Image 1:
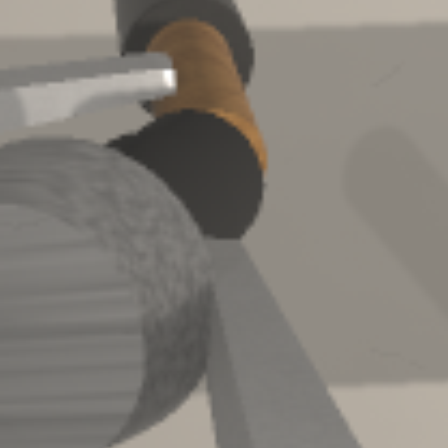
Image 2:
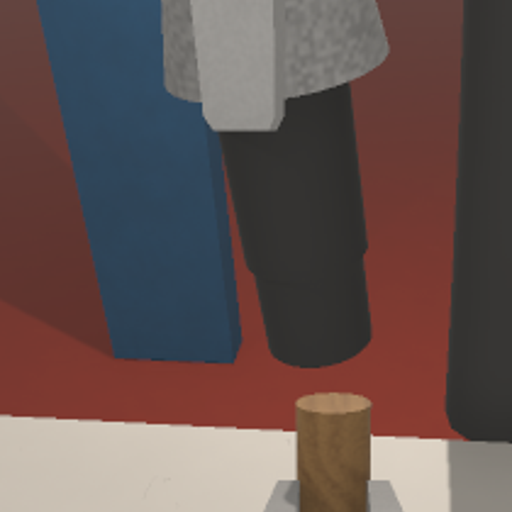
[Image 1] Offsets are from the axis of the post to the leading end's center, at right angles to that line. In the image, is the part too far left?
Yes
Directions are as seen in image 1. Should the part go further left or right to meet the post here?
right
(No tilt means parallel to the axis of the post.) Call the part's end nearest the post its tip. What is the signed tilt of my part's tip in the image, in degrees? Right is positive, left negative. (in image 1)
19°
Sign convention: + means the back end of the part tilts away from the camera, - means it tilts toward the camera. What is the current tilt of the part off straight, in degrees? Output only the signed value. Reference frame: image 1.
-9
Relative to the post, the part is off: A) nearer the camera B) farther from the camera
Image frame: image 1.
A
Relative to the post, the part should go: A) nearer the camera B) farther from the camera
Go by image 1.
B
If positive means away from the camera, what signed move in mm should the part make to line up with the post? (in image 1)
+2.4 mm
